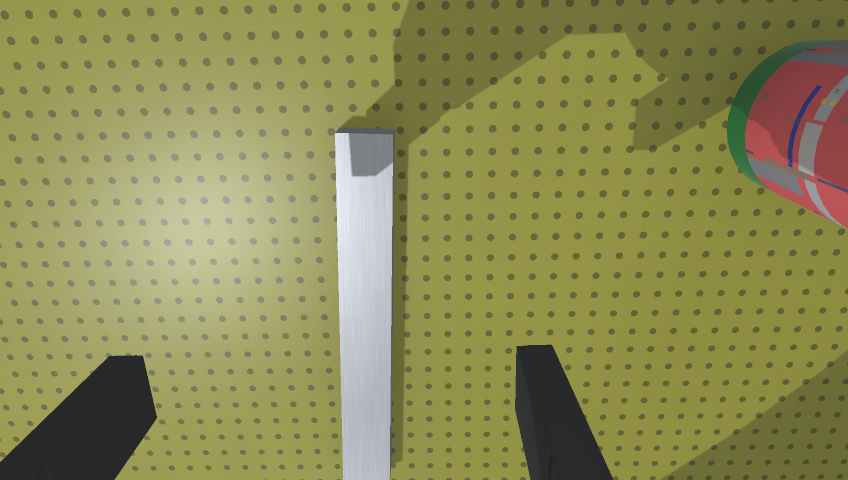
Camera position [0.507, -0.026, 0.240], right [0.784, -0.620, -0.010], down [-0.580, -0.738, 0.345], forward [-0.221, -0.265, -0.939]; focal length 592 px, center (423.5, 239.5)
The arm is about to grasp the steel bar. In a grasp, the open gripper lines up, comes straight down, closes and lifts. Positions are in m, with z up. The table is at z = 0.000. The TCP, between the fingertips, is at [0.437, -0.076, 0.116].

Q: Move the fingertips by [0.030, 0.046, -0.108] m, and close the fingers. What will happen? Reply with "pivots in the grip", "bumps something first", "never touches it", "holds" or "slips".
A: never touches it

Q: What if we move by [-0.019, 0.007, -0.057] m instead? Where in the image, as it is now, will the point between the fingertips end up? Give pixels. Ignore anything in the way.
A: [302, 304]

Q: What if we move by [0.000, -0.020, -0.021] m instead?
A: [387, 388]

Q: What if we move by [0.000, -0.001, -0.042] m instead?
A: [354, 306]

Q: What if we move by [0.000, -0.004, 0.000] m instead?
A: [343, 394]

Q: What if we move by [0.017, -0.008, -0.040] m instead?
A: [409, 297]

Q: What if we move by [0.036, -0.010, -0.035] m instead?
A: [465, 272]

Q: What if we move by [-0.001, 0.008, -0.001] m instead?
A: [306, 360]
